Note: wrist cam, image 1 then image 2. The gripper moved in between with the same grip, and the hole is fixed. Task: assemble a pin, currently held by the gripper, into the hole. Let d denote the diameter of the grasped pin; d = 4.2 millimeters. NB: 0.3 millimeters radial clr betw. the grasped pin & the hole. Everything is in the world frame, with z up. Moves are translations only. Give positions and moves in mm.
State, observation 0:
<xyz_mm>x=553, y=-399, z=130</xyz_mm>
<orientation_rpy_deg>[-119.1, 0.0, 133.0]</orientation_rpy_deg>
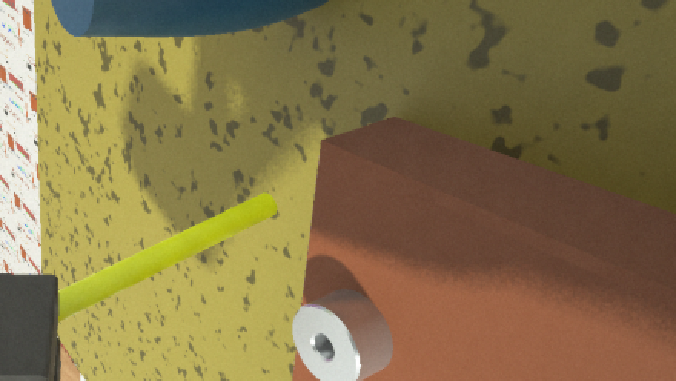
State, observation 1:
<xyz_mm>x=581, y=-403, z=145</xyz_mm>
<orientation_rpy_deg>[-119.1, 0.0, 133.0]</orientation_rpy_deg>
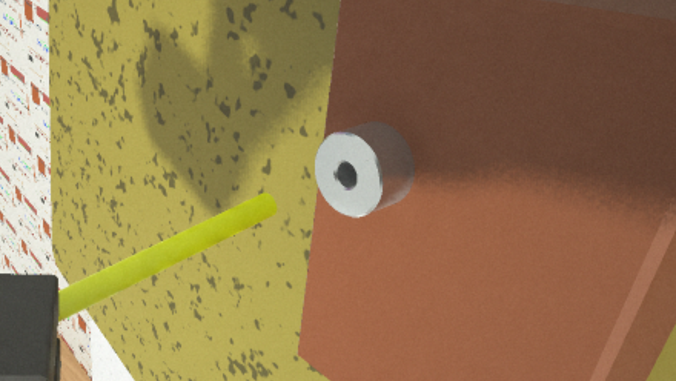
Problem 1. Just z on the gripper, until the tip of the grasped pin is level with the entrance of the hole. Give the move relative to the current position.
x=0, y=0, z=-19

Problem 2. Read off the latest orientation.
[-119.1, 0.0, 133.0]

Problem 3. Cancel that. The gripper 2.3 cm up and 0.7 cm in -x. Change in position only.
x=-7, y=0, z=23

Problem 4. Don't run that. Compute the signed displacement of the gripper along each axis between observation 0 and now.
x=28, y=-4, z=15
